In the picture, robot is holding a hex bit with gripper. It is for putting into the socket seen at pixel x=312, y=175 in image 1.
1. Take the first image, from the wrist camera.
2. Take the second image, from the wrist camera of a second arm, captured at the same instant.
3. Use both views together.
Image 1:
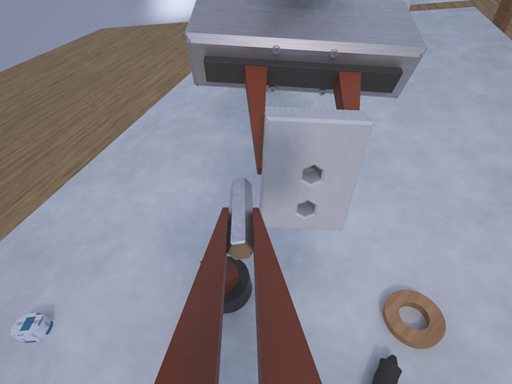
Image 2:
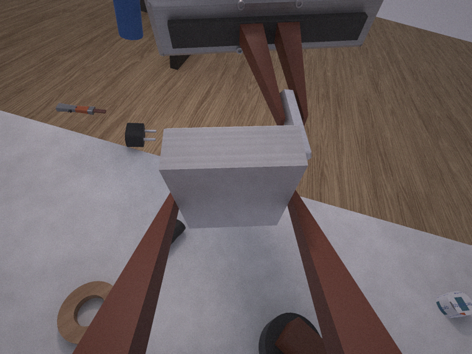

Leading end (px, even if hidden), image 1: [241, 185]
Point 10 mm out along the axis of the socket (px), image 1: [316, 187]
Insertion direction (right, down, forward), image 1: [0.01, -0.55, 0.84]
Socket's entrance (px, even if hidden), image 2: [230, 165]
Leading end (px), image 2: [302, 157]
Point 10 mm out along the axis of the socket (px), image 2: [229, 145]
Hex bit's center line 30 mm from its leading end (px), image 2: [288, 107]
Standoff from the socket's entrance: 4.9 mm
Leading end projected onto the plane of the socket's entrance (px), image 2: [304, 167]
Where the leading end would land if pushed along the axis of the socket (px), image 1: [241, 179]
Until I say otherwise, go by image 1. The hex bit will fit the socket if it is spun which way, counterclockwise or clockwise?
counterclockwise
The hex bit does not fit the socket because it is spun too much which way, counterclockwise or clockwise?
clockwise
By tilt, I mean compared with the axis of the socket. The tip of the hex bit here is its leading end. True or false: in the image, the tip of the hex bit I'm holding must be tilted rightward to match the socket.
True
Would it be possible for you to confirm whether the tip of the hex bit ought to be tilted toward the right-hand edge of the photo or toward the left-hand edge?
It ought to be tilted toward the right-hand edge.
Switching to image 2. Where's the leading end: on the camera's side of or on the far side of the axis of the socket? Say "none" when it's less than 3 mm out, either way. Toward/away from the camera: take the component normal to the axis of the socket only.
Far side
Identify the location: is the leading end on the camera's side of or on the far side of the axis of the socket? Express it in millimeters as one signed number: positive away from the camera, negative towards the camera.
+9.3
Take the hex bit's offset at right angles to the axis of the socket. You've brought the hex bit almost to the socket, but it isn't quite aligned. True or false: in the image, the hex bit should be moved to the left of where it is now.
True
